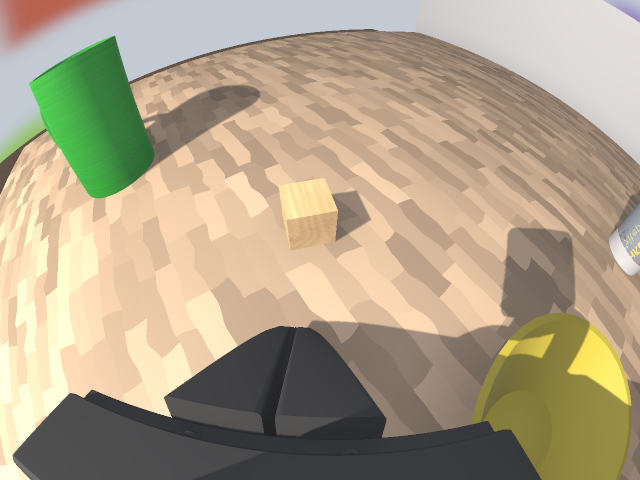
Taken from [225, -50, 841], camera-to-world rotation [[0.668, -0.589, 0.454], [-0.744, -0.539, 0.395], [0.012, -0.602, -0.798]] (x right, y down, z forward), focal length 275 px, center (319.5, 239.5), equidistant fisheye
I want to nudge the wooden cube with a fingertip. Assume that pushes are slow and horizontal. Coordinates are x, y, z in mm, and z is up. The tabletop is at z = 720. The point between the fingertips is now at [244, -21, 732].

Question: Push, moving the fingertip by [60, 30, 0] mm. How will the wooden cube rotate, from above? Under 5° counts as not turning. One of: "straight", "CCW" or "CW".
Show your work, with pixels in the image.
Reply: The push goes from [294, 335] to [333, 216].
In the image, it goes mostly up.
The center of mass is at [307, 214].
The push's line passes right of the center of mass.
Pushing up, right of the center of mass, turns it counterclockwise.
Answer: CCW

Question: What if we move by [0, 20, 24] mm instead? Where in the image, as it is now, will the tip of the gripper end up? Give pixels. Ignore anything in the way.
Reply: [251, 278]

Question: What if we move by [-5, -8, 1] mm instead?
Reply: [300, 356]

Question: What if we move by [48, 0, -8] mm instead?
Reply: [362, 271]
